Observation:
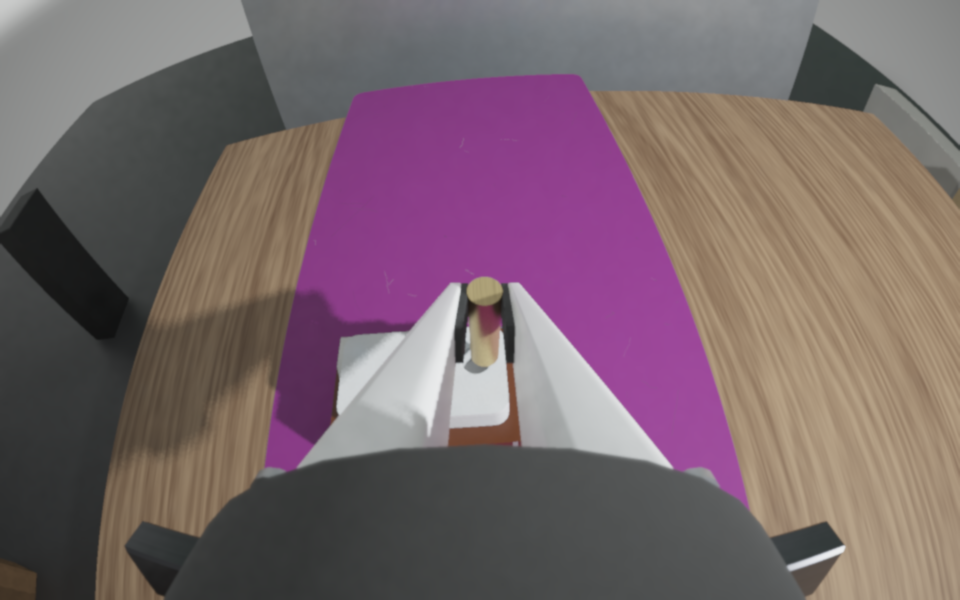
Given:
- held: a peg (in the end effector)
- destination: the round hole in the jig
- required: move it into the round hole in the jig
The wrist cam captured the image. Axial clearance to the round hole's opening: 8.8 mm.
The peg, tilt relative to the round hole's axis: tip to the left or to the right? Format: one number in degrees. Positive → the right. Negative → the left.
-3
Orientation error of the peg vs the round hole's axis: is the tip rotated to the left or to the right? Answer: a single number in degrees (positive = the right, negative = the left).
-3
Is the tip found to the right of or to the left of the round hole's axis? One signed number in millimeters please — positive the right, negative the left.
+4
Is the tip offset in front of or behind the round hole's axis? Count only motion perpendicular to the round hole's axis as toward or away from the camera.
In front
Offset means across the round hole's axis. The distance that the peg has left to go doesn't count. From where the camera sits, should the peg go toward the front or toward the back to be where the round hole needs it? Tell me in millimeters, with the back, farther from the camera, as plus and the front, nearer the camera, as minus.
+3 mm
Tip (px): (484, 354)
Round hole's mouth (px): (475, 359)
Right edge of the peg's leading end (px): (498, 352)
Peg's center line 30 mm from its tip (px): (484, 308)
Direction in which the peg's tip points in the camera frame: [0.00, 0.57, 0.82]
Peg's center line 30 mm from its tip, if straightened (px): (479, 308)
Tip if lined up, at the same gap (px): (474, 348)
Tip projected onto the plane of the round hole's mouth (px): (485, 364)
